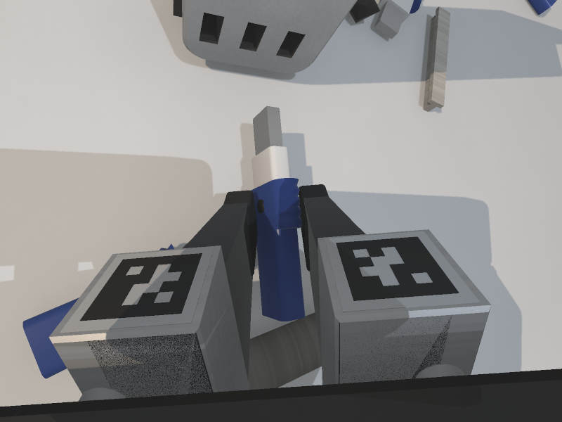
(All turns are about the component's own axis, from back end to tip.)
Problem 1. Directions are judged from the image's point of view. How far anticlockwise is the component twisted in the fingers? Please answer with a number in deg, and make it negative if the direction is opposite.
-31
